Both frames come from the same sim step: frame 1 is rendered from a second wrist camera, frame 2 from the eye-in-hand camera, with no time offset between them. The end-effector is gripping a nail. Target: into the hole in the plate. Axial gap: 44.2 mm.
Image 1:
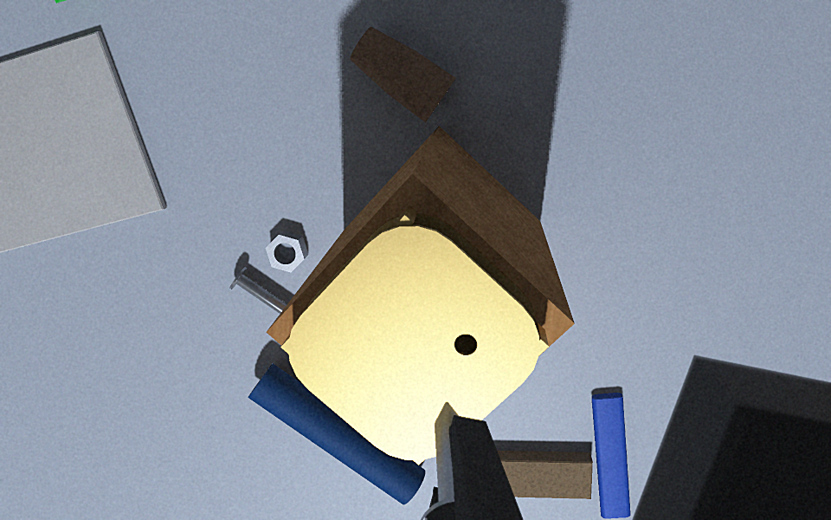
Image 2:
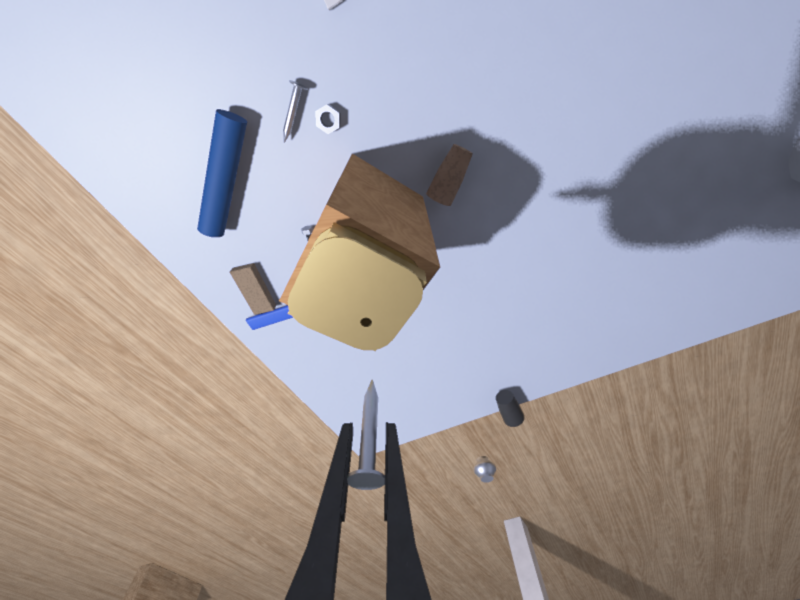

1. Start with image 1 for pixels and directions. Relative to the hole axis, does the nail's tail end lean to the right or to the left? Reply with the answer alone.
right
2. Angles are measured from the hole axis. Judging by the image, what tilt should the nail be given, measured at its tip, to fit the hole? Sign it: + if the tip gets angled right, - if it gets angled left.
5.6°
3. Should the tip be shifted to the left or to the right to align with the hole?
right
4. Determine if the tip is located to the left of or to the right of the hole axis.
left
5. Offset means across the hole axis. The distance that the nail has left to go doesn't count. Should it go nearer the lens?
No
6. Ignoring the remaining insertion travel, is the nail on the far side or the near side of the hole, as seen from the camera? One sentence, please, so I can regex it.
It is on the near side.
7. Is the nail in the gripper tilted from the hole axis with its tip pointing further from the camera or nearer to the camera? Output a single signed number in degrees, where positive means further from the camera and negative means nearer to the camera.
-1.1
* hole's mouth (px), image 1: (465,344)
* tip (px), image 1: (446,403)
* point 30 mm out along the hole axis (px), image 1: (462,398)
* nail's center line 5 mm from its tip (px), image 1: (448,416)
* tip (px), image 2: (372,380)
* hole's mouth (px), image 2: (366,322)
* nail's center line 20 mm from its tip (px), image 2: (369,425)
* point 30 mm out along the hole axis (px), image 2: (361,363)
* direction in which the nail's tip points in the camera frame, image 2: [-0.01, -0.63, 0.78]
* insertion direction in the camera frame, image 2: [-0.02, -0.55, 0.84]
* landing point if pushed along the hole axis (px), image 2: (376,315)
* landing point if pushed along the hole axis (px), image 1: (454,322)
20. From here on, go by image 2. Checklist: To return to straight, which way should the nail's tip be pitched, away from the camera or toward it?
The tip should be pitched 5.7° away from the camera.
